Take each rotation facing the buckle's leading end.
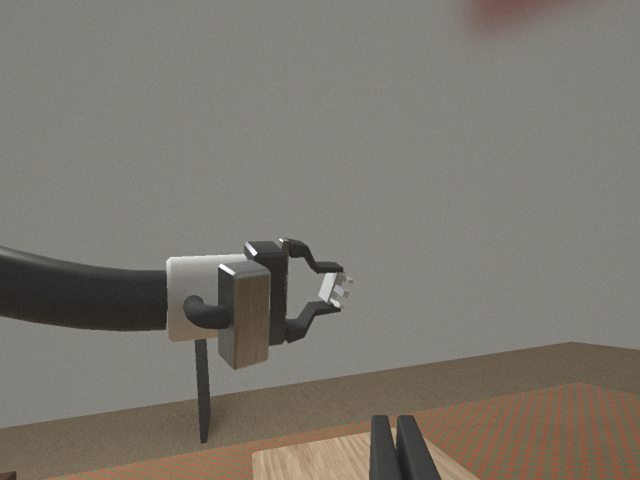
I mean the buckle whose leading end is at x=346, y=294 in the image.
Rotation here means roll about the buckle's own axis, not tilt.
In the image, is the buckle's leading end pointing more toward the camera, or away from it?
toward
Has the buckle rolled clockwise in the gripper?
yes
